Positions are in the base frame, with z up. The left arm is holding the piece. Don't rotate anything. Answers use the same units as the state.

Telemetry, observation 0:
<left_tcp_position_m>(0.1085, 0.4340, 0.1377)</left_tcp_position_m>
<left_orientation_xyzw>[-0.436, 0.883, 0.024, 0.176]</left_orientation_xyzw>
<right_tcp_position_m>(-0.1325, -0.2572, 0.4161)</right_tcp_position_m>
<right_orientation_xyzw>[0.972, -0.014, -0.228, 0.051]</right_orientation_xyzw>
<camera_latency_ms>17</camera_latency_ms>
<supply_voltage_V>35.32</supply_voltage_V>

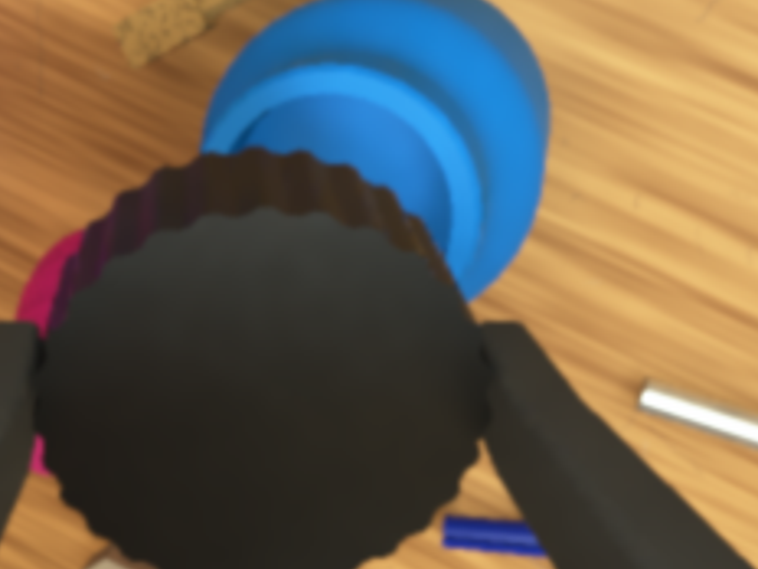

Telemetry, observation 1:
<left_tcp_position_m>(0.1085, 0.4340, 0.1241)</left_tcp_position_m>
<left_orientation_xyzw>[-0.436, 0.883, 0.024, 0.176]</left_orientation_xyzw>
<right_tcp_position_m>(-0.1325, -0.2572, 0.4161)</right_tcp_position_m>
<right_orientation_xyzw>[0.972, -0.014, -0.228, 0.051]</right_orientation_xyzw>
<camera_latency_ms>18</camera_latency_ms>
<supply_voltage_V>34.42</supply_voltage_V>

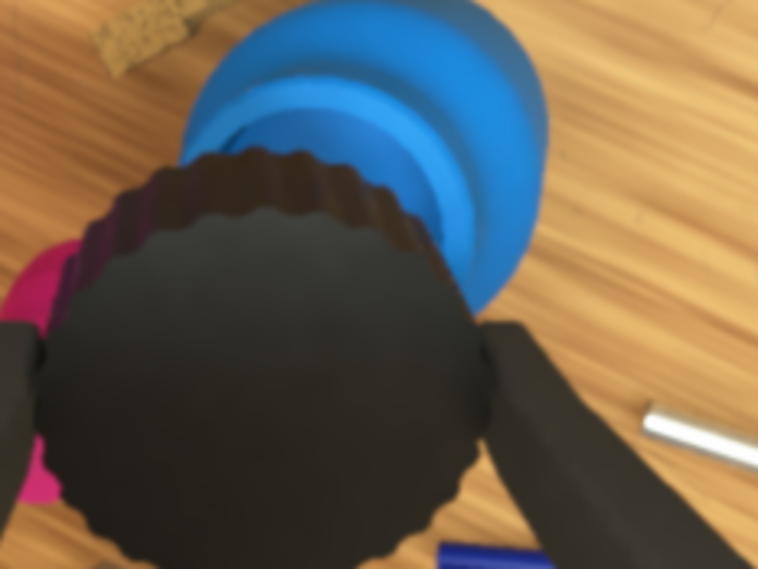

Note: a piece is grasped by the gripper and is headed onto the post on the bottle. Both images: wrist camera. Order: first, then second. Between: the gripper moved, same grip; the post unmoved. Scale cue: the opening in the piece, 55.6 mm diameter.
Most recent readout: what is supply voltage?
34.42 V
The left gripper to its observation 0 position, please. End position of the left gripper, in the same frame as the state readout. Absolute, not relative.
(0.1085, 0.4340, 0.1377)
